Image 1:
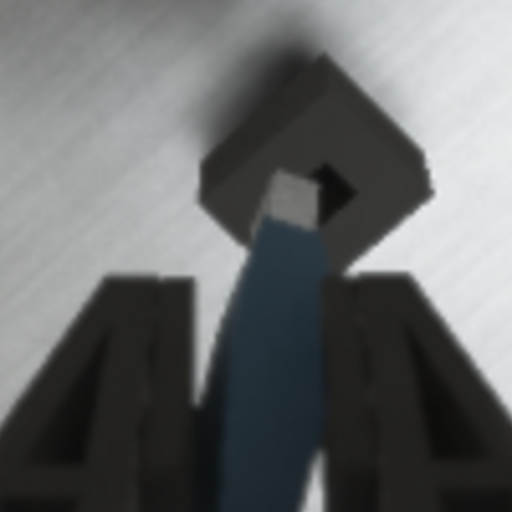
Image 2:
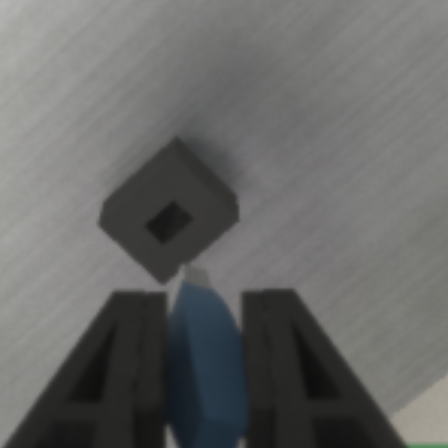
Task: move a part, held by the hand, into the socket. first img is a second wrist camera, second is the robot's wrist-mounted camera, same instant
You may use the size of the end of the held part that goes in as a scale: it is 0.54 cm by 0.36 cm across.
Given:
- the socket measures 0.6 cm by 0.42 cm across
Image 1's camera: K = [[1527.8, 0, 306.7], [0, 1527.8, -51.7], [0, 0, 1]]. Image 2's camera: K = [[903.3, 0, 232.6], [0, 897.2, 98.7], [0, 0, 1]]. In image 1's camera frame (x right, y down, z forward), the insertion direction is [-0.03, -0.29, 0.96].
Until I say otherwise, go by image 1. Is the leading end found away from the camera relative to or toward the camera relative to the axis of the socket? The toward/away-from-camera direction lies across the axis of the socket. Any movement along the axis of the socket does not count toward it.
toward
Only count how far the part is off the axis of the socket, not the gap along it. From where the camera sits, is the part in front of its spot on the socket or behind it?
in front
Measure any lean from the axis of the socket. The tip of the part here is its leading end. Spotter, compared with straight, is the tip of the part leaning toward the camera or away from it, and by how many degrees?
Toward the camera, 5°
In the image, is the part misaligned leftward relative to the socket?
Yes
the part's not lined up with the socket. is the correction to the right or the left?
to the right
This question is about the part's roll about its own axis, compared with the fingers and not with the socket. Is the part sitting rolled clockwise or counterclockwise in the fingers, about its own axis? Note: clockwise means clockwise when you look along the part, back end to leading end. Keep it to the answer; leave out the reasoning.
clockwise
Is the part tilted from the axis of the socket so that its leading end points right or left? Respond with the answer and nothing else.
right
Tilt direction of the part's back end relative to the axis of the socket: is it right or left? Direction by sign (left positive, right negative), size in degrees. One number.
5
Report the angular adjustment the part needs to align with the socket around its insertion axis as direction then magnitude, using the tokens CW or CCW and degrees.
CW 27
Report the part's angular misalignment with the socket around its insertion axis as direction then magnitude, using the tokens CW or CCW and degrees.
CCW 27
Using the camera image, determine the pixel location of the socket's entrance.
(316, 200)
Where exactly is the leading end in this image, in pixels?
(285, 203)
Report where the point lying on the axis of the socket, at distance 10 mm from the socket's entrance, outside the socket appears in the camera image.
(321, 256)
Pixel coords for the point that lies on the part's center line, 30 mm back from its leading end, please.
(253, 469)
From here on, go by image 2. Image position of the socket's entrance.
(168, 222)
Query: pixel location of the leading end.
(187, 283)
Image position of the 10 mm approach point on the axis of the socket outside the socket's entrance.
(165, 254)
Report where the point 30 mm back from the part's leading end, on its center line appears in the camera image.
(208, 399)
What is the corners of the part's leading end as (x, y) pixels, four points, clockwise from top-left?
(181, 262), (207, 269), (193, 305), (168, 298)
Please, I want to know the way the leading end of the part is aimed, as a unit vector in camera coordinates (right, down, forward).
[-0.12, -0.19, 0.97]
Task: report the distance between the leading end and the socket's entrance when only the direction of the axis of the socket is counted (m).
0.0097 m
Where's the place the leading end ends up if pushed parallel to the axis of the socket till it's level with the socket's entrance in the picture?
(188, 251)
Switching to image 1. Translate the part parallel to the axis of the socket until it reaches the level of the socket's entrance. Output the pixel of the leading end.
(283, 151)
